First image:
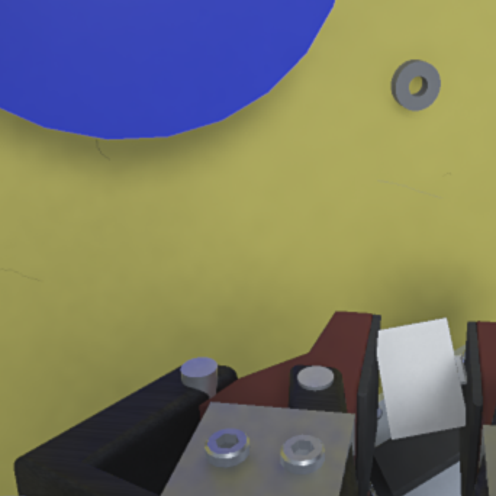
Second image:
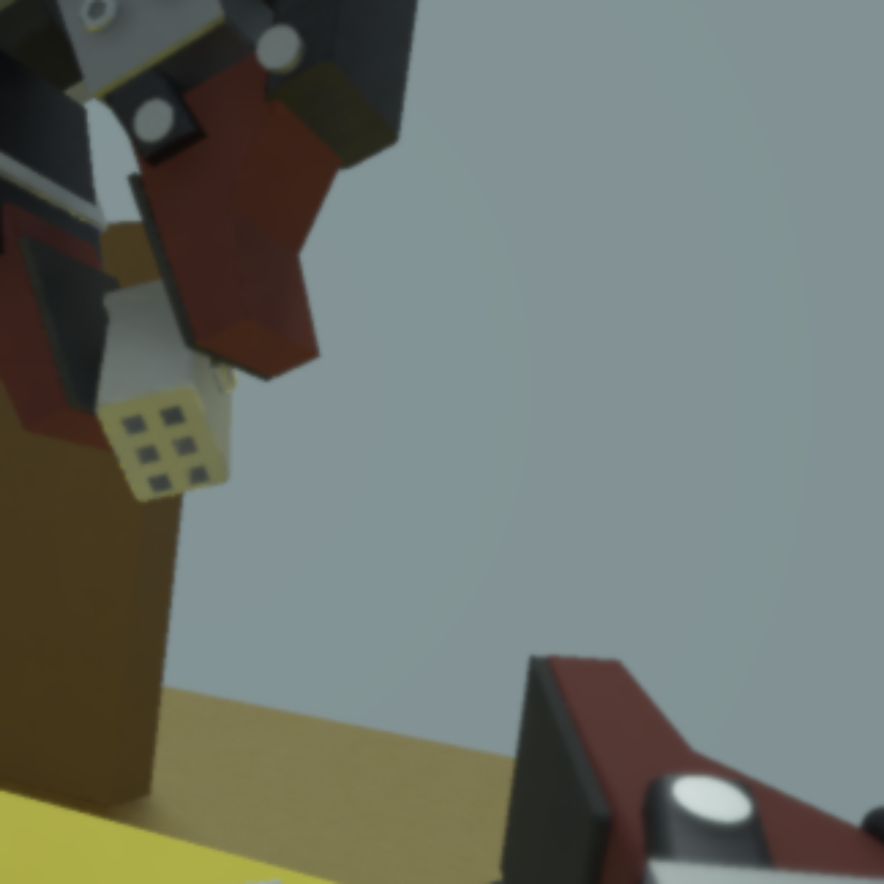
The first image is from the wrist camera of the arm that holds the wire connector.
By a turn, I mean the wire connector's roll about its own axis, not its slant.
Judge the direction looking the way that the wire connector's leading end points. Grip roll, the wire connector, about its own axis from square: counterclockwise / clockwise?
Counterclockwise

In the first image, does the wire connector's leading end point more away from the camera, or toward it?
Away

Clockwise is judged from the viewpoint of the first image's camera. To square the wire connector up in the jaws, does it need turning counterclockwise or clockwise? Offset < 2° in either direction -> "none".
Clockwise

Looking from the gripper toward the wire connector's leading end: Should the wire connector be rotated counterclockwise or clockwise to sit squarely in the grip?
Clockwise

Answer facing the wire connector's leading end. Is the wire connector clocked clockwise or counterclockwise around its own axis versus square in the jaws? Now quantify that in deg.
14.5° clockwise
